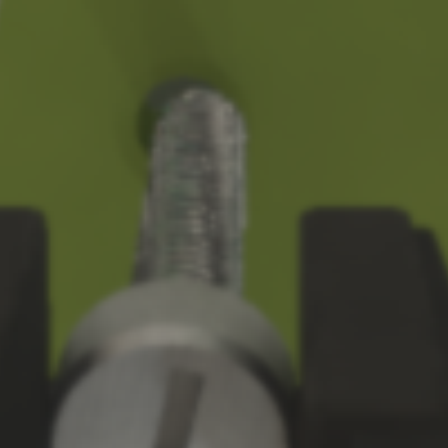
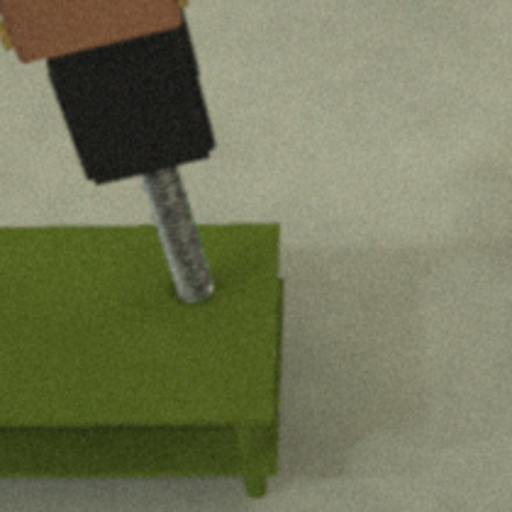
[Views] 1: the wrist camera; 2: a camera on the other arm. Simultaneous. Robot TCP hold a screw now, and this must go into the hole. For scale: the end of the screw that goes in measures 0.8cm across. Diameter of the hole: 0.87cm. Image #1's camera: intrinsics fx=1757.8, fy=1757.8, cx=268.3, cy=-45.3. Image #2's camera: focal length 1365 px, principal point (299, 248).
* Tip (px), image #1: (201, 130)
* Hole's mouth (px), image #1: (184, 126)
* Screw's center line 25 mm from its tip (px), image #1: (190, 240)
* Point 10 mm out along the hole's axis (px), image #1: (184, 154)
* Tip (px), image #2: (195, 289)
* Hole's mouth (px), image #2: (195, 286)
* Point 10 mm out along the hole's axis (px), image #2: (191, 255)
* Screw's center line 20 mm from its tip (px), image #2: (175, 224)
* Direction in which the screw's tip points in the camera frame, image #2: [0.15, 0.68, 0.71]
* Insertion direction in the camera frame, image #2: [0.04, 0.67, 0.74]
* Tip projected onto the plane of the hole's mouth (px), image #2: (196, 291)
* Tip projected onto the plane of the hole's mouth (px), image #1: (201, 128)
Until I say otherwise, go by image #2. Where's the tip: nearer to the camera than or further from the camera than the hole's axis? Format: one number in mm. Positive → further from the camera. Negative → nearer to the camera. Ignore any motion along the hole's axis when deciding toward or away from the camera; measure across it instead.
-1.5
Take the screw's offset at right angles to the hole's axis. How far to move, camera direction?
1.5 mm away from the camera.
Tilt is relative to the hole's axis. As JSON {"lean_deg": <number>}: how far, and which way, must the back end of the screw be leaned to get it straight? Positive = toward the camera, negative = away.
{"lean_deg": 3}
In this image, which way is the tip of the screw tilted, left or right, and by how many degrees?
Right, 6 degrees
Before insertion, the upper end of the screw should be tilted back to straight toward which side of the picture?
Right
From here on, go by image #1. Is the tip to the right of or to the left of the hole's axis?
Right
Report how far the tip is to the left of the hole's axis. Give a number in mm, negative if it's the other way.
-1.5
